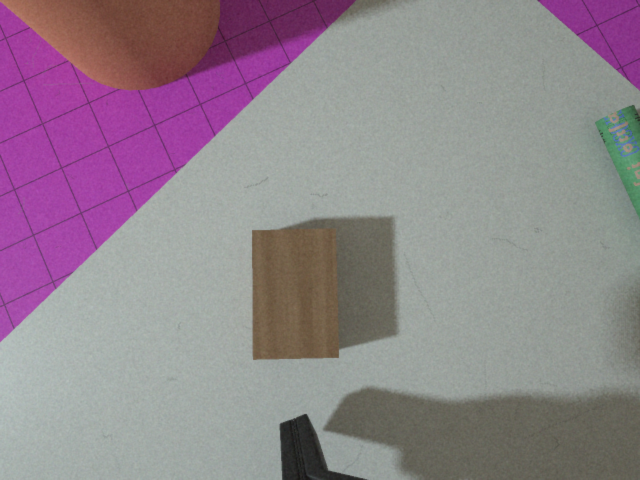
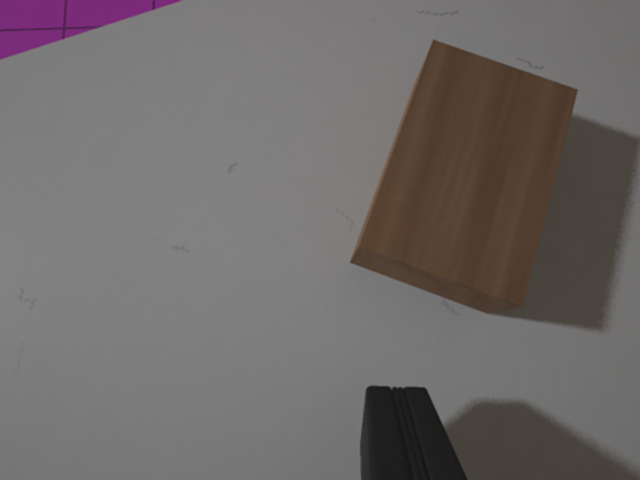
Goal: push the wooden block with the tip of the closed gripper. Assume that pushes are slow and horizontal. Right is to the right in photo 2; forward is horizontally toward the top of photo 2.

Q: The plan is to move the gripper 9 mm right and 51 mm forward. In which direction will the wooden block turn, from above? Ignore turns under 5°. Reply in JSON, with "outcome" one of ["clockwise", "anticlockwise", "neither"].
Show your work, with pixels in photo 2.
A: The push goes from (392, 418) to (420, 186).
In photo 2, it goes mostly up.
The center of mass is at (460, 178). Projected to the push's height, it's at (467, 171).
The push's line passes left of the center of mass.
Pushing up, left of the center of mass, turns it clockwise.
Answer: {"outcome": "clockwise"}

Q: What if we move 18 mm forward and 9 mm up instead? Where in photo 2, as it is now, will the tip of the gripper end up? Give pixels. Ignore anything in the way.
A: (398, 324)
